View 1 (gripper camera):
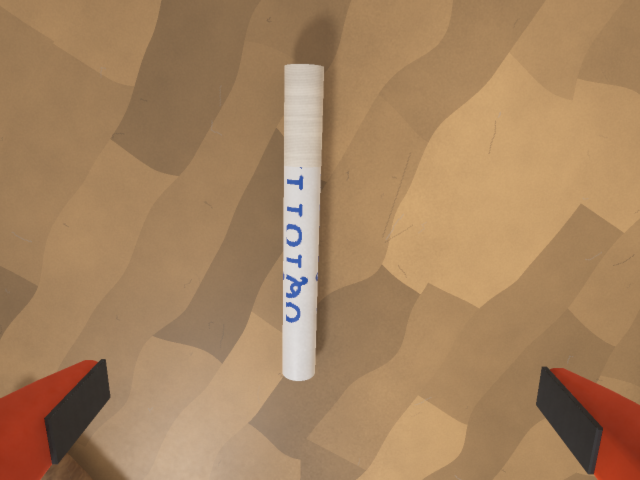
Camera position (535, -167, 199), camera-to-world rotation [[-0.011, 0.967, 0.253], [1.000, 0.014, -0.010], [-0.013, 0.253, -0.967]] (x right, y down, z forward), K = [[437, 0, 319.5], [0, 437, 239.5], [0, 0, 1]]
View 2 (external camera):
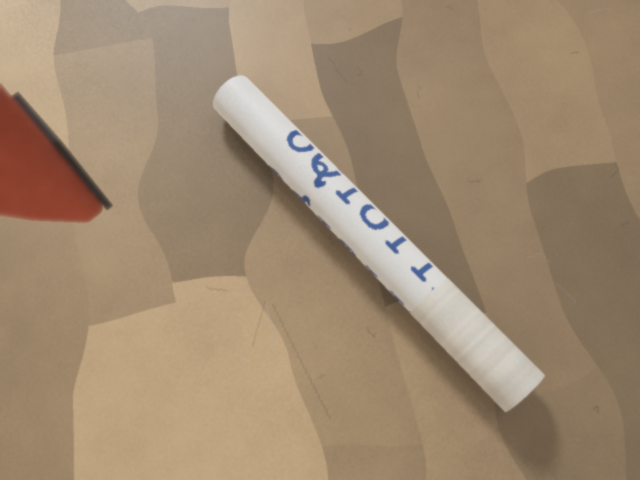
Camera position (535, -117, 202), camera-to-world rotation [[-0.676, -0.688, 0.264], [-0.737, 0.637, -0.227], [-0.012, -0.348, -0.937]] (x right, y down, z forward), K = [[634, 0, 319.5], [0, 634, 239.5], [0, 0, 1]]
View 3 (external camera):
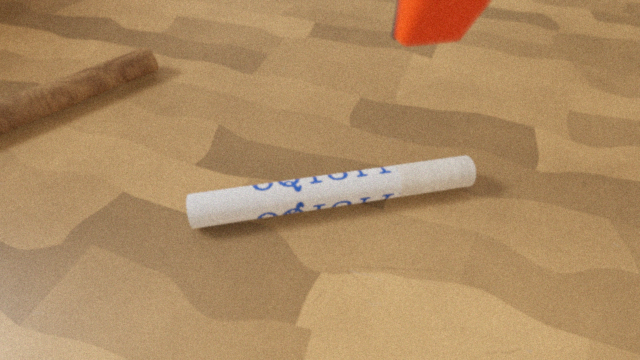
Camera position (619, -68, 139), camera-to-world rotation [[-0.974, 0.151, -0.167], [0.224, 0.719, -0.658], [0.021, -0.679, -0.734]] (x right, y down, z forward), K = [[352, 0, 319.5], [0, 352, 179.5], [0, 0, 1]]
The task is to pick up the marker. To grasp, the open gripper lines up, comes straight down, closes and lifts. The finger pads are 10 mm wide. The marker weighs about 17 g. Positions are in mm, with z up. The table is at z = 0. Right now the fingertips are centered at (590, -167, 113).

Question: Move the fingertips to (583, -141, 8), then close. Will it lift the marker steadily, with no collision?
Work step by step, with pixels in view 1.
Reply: Open fingertips: (276, 233) and (487, 236)
Their height above the table: 8 mm
Way in: clear.
The fingers overlap it by 8 mm from their tips.
Width at the pads: 15 mm
Once gripped, the pads press on it head-on.
Weight: about 17 g
Center of mass: (301, 232), 1 mm horizontally from the middle of where it's gripped
The pads can hold that.
Answer: Yes.
